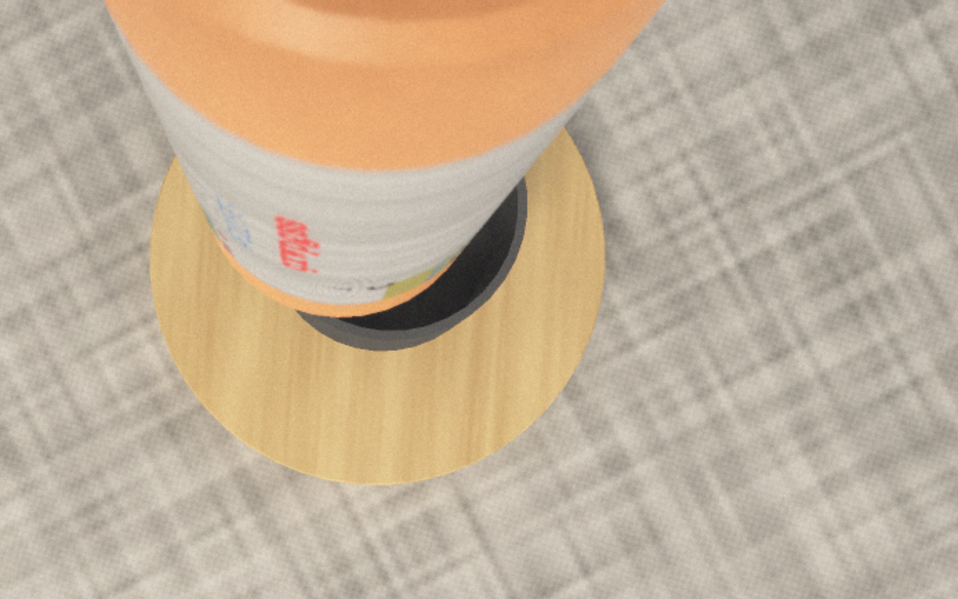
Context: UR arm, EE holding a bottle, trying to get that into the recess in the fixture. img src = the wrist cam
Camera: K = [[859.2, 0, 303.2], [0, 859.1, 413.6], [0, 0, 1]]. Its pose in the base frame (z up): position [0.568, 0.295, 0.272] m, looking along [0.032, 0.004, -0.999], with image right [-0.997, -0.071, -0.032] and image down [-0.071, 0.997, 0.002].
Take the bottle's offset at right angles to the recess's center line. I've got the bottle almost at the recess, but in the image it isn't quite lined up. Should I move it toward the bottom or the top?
top

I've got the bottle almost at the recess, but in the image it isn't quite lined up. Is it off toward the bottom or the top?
bottom

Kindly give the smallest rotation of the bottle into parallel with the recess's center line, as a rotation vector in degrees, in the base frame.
[-2, 1, 0]

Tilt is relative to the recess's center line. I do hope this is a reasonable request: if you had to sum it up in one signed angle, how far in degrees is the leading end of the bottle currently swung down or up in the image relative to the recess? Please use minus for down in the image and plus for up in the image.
-2°

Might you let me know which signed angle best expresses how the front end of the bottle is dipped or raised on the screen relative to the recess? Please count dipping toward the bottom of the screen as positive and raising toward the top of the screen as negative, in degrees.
+2°

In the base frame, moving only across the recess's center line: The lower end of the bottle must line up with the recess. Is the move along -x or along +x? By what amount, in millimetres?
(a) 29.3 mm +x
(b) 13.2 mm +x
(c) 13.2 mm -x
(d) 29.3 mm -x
c

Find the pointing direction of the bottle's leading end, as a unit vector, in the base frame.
[0.02, 0.03, -1.00]

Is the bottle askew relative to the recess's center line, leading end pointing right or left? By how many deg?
Left, 1°

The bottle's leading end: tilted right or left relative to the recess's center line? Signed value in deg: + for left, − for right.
+1

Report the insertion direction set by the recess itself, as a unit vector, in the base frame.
[0.00, 0.00, -1.00]

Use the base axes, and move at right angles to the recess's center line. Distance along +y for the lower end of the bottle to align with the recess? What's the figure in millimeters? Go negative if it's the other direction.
-6.4

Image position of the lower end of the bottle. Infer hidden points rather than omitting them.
(340, 180)

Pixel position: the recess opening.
(392, 205)

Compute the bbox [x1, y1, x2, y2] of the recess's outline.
[267, 81, 517, 330]

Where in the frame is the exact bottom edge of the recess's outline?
(392, 330)

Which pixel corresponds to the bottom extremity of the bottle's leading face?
(340, 308)

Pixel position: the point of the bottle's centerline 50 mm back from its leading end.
(353, 78)

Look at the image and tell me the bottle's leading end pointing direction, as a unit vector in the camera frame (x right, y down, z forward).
[0.01, 0.03, 1.00]

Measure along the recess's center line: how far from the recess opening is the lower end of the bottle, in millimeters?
Hard to tell when looking along the axis: about 29 to 53 mm. A side view would help.

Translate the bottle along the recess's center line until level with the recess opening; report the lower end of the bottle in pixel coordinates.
(338, 227)

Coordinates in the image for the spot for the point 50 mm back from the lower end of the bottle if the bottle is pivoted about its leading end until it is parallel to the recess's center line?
(344, 89)
